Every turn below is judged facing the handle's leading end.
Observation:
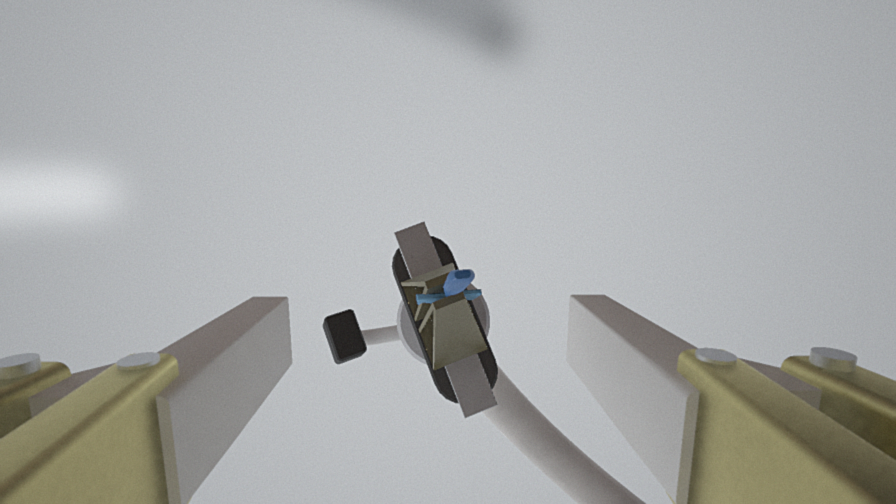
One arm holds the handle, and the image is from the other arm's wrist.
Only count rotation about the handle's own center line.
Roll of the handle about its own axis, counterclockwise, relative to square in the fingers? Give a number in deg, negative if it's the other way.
-16
